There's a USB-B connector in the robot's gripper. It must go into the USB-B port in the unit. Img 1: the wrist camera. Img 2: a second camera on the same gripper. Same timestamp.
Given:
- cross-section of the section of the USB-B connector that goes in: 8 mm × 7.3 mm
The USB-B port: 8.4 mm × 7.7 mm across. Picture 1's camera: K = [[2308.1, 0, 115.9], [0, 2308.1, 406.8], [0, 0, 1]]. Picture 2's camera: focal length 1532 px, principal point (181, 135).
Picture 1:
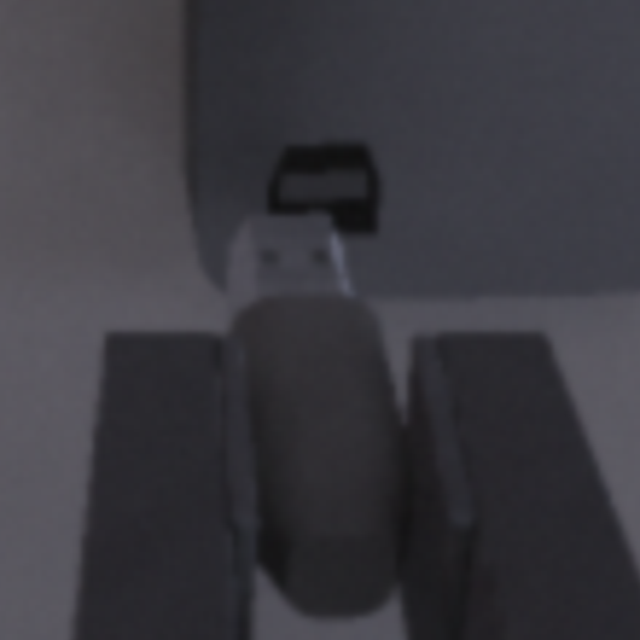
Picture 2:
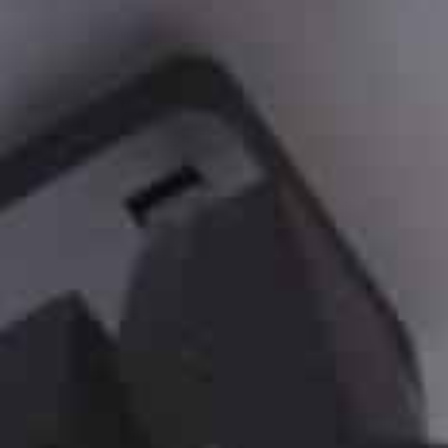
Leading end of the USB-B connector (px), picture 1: (284, 255)
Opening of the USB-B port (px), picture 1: (324, 191)
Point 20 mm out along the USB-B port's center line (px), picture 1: (361, 322)
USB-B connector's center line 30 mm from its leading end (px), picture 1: (332, 527)
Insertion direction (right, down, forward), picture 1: [-0.05, -0.52, 0.85]
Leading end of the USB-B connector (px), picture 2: (205, 226)
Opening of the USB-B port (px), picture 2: (176, 210)
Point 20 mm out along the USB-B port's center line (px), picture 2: (173, 318)
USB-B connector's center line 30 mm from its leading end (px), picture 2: (185, 386)
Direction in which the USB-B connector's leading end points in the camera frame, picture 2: [0.06, -0.35, 0.93]
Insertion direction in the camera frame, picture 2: [0.01, -0.44, 0.90]
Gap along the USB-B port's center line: 8 mm
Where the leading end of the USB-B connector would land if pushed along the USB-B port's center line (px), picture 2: (204, 185)
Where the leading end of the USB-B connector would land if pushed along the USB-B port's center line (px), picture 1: (272, 203)
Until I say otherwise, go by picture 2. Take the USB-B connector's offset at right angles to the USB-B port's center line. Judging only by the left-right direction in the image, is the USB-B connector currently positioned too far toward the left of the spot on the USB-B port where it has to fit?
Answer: No
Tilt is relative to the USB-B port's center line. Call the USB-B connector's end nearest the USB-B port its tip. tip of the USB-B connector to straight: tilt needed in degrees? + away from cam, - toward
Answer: -5°
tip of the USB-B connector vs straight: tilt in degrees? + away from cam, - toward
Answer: +5°
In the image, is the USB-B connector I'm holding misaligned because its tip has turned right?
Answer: Yes
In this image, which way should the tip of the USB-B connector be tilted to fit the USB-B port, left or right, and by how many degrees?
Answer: Left, 3 degrees
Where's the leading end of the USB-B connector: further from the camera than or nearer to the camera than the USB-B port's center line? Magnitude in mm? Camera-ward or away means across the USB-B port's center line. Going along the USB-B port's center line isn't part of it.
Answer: Nearer, 3 mm
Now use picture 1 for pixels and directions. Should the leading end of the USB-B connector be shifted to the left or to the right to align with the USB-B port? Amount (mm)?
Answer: Right, 4 mm
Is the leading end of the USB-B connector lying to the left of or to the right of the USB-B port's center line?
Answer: Left
